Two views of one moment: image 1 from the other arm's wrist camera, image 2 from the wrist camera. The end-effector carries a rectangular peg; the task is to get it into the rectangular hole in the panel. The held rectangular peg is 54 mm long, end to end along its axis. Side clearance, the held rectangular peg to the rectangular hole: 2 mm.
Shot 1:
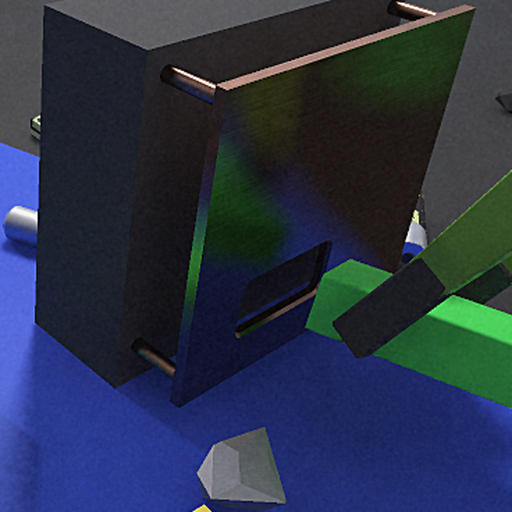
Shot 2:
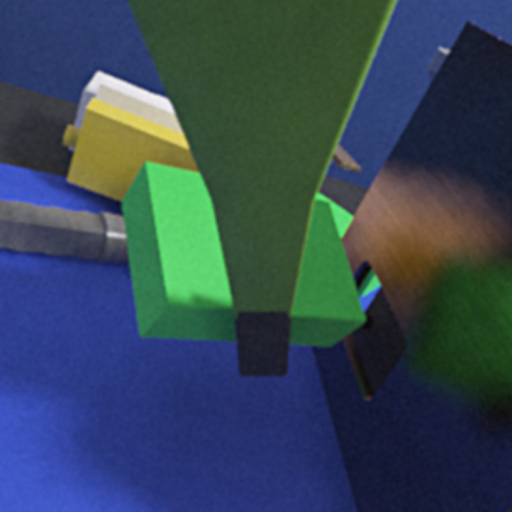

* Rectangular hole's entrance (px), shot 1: (285, 287)
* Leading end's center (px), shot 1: (329, 291)
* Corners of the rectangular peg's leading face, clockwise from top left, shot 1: (323, 274), (351, 258), (334, 306), (304, 328)
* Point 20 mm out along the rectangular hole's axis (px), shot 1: (338, 320)
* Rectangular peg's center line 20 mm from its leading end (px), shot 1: (398, 317)
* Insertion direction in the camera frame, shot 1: [-0.63, -0.44, 0.64]
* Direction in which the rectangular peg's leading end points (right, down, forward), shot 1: [-0.84, -0.33, 0.44]
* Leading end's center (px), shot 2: (328, 273)
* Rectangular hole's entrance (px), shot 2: (365, 325)
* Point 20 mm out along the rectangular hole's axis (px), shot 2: (303, 306)
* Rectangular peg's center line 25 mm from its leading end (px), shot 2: (250, 262)
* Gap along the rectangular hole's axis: 16.8 mm
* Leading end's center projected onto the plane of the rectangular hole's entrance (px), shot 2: (380, 290)
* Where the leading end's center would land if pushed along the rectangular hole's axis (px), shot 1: (283, 264)

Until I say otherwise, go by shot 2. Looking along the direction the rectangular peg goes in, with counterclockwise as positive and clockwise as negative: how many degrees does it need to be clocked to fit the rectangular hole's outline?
21.9°

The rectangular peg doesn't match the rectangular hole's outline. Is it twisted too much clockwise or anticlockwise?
clockwise

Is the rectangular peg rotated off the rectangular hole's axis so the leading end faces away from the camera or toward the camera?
Away

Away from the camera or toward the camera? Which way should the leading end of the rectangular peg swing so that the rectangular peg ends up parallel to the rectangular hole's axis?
Toward

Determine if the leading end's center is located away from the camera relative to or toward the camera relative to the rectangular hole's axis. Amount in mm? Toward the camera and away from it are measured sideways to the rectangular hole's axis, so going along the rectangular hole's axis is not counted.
1.6 mm toward

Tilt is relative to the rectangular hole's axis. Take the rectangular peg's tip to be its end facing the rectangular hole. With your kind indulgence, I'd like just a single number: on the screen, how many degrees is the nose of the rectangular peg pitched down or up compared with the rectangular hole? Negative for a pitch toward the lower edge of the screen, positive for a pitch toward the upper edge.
+8.7°

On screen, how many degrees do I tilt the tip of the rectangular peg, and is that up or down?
8.7°, down
